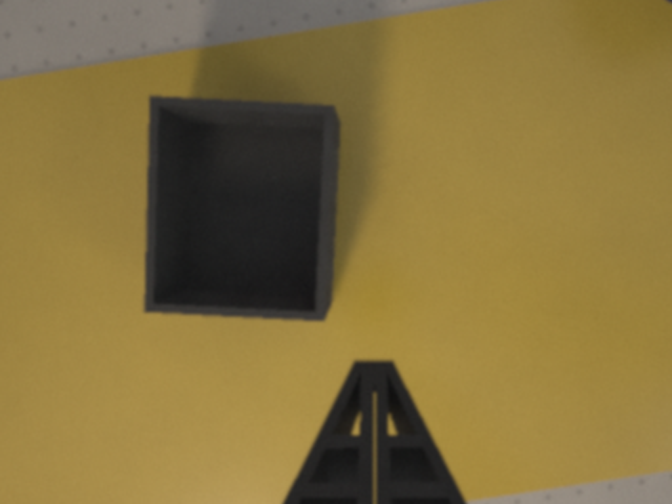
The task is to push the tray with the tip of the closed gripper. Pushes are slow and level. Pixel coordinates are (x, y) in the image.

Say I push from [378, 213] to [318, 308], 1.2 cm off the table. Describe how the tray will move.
It slides, and turns clockwise by about 15° (seen from above).
